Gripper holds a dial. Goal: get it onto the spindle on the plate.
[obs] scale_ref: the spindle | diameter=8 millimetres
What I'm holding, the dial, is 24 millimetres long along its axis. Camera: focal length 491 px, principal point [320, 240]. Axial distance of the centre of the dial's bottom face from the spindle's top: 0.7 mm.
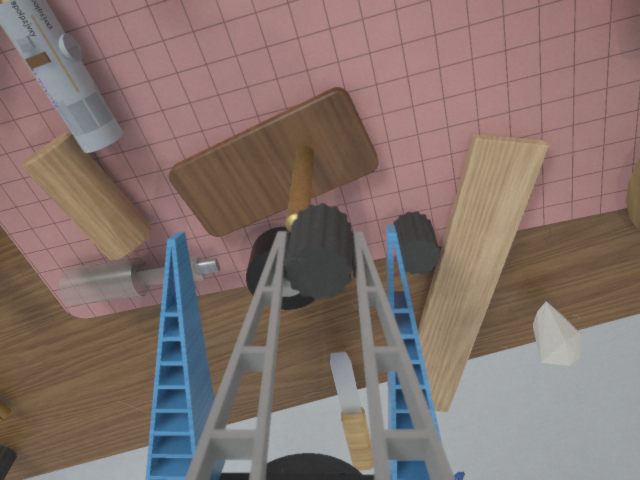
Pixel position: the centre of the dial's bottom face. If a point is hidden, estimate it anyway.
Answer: [321, 228]
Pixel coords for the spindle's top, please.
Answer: [297, 227]
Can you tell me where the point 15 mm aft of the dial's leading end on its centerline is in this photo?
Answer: [319, 255]
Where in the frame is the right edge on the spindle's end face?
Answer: [303, 228]
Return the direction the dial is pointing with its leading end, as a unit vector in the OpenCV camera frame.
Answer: [0.05, -0.57, 0.82]
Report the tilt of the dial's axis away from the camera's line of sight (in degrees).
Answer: 33°
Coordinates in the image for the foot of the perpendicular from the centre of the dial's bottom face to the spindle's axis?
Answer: [296, 228]
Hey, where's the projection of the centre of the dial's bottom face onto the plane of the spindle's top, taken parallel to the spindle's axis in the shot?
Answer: [321, 227]
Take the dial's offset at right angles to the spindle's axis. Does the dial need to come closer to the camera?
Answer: No.
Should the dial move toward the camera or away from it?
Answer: away
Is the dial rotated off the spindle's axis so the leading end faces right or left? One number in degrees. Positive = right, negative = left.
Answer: 2
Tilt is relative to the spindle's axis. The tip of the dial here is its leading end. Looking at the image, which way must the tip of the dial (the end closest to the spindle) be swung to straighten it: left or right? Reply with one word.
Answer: left
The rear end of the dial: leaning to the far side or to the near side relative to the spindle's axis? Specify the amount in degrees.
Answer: 0°
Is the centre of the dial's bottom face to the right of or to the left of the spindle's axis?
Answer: right
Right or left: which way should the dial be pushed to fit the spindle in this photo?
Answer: It should be pushed to the left.
